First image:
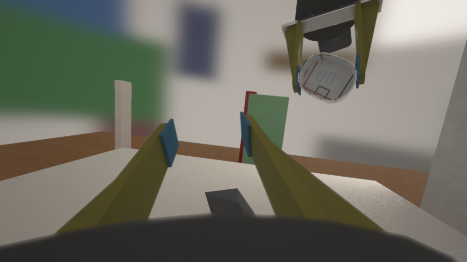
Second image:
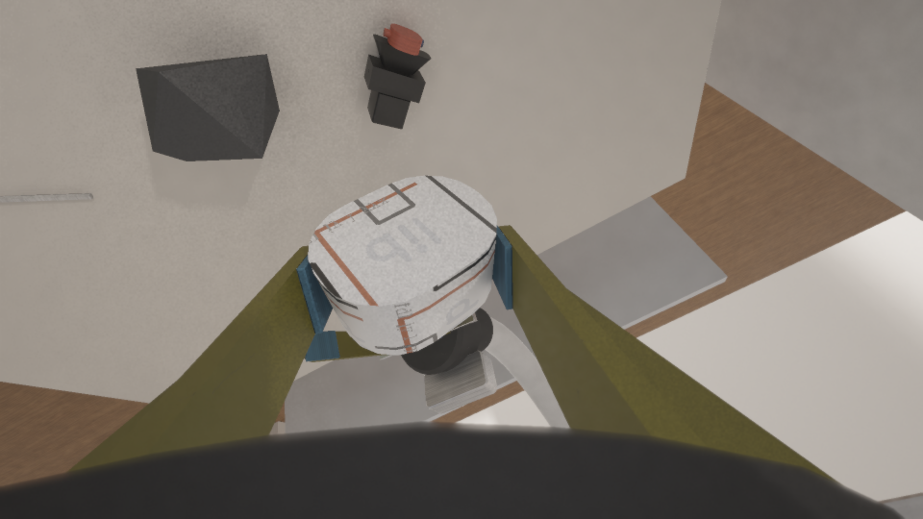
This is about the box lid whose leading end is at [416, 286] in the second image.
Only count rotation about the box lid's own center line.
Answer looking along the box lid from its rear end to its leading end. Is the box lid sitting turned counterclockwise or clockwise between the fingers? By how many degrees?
32° counterclockwise
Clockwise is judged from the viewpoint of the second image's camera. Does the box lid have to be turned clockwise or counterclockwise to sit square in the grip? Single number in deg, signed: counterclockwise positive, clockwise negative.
-32
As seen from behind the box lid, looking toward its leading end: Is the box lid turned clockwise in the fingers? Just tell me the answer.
no
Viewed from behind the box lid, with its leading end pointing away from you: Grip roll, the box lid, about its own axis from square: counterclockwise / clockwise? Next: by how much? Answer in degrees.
32° counterclockwise
